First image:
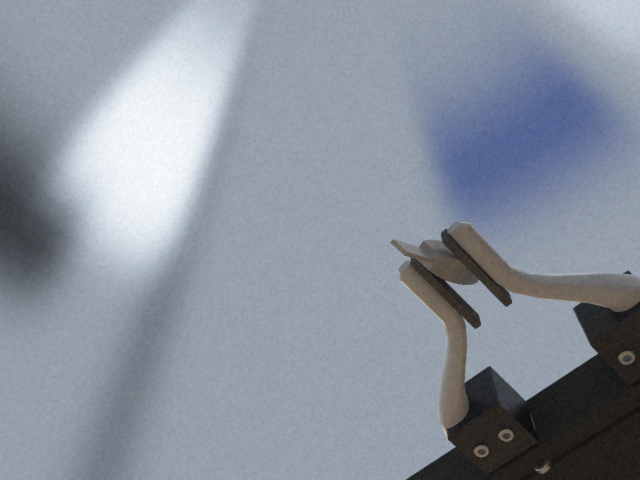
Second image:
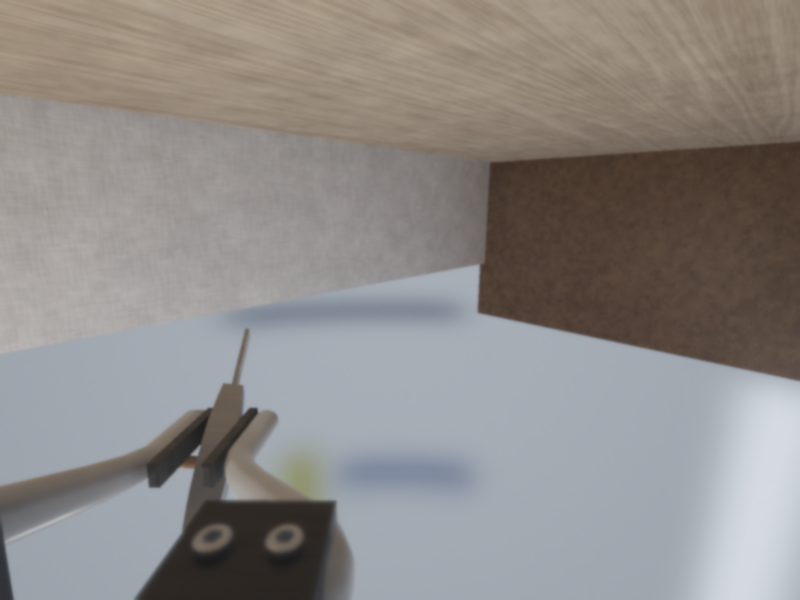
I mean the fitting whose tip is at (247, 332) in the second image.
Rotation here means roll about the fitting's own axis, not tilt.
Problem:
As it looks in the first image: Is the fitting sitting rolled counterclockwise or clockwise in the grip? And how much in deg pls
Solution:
Counterclockwise, 14.1°

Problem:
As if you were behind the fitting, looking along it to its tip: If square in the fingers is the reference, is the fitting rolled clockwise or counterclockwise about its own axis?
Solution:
Clockwise

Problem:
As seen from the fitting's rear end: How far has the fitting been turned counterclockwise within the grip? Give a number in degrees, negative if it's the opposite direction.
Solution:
-14.1

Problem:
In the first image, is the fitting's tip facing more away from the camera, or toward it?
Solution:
Toward
